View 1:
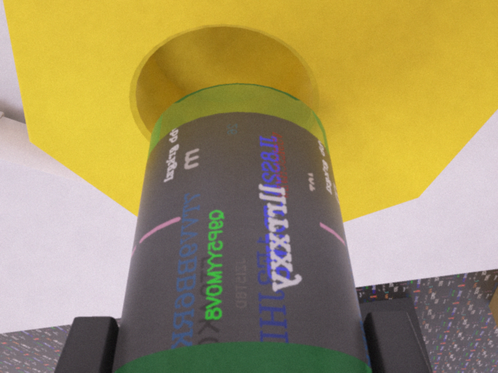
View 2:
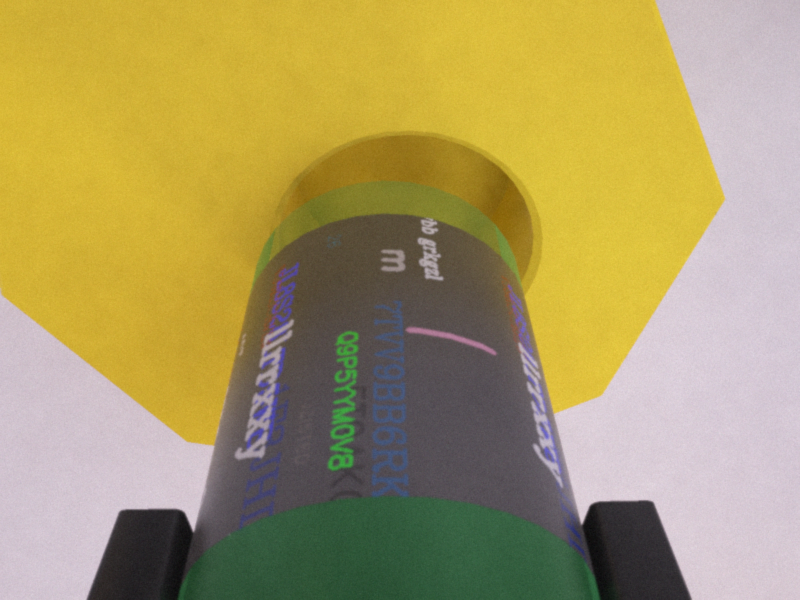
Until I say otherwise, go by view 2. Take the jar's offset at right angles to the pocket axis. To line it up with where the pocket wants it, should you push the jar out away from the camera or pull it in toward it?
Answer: Push out
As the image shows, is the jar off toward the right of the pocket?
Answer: No
